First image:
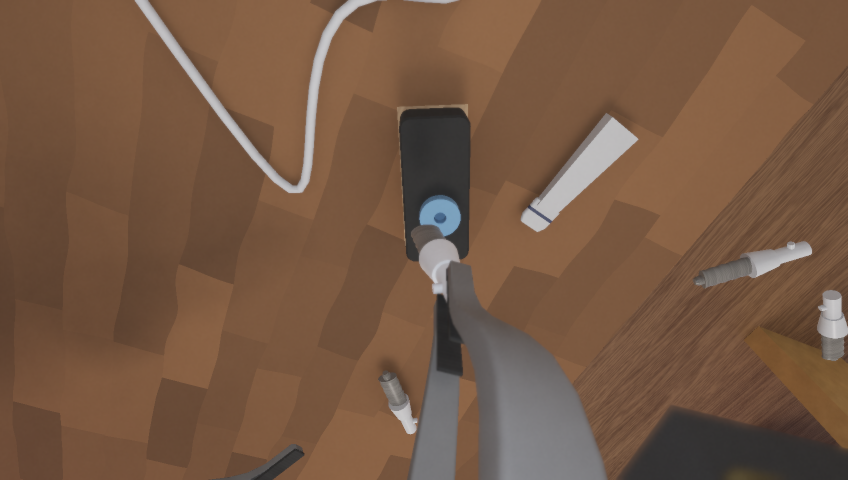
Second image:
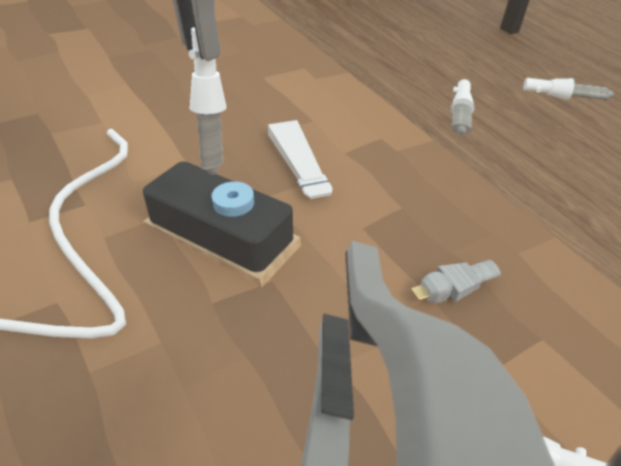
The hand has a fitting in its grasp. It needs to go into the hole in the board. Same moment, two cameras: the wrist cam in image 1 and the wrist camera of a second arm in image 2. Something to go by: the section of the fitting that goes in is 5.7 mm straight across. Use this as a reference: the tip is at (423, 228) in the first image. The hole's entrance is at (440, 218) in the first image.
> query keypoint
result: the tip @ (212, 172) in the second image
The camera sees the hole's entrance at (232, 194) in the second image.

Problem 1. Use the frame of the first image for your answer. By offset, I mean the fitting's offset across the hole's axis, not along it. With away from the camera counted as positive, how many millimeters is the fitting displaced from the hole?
-3.5 mm
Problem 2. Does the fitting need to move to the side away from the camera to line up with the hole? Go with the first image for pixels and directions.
Yes
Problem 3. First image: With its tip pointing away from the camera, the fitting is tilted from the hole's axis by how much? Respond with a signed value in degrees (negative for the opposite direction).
3
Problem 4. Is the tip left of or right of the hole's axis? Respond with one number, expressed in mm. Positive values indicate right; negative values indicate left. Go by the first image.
-8.4
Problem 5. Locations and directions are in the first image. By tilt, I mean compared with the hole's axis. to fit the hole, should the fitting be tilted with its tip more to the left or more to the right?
right
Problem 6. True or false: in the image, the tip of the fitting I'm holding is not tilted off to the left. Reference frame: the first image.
False
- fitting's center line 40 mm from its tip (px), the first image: (442, 266)
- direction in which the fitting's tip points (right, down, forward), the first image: [-0.18, -0.38, 0.91]
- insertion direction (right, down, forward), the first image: [-0.03, -0.45, 0.89]
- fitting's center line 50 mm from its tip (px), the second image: (205, 66)
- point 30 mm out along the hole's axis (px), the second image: (226, 143)
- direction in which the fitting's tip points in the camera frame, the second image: [-0.03, 0.84, 0.54]
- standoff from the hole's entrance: 17.5 mm
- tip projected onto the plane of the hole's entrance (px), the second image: (217, 201)
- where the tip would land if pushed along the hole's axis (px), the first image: (422, 213)
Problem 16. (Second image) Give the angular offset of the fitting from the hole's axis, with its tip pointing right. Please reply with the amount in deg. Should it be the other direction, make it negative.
-3
